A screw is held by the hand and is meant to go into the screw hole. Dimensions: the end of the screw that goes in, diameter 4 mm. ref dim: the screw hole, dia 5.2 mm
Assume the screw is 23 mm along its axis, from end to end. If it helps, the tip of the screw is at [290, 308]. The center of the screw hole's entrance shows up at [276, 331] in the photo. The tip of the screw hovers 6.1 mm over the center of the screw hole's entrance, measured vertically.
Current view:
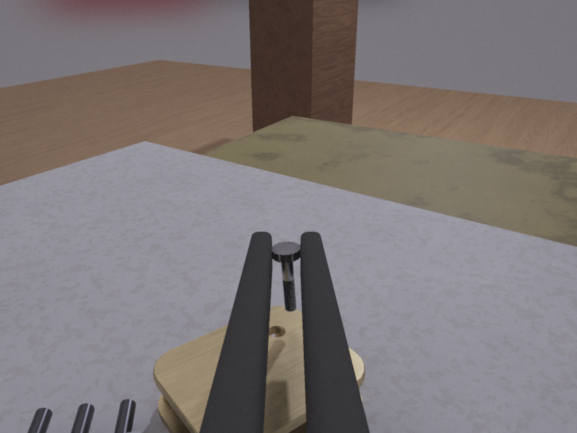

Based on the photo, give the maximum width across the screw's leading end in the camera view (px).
12 px
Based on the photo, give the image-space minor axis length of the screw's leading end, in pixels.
7 px
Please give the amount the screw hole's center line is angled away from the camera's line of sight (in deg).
52°
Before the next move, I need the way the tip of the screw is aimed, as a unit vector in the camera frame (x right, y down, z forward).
[0.07, 0.92, 0.39]
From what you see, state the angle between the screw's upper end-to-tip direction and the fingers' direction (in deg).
92°
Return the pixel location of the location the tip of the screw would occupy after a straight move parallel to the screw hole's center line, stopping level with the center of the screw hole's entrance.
[290, 323]
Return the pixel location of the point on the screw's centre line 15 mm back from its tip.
[287, 269]
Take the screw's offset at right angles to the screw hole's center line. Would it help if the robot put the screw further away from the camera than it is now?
No
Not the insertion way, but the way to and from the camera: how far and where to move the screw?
4 mm closer to the camera
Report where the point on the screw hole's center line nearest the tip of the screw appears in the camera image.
[276, 316]
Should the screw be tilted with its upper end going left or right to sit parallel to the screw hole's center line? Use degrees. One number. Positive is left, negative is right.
-4
